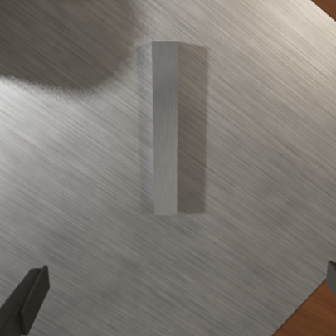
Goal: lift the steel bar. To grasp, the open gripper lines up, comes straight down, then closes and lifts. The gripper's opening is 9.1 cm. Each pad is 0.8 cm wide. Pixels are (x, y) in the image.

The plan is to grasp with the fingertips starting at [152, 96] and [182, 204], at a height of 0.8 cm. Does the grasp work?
No
